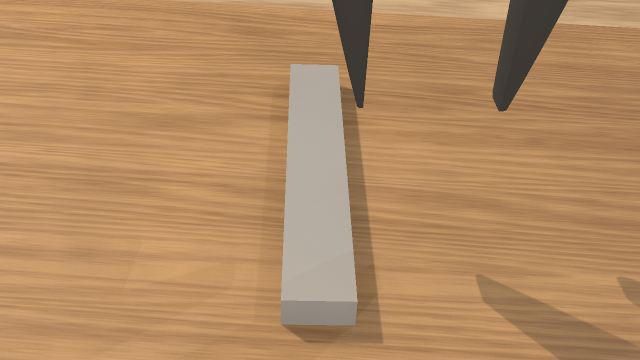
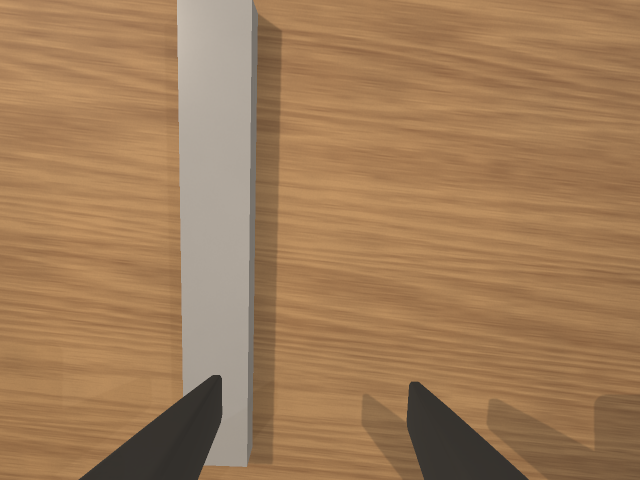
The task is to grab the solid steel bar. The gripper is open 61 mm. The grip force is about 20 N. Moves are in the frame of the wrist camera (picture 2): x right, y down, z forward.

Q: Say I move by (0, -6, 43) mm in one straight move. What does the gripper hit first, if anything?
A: Nothing

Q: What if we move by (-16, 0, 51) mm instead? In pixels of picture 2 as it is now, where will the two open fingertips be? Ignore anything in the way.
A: (216, 351) and (347, 355)

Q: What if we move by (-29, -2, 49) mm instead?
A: (187, 348) and (319, 352)

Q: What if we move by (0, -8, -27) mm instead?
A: (194, 408) and (432, 416)
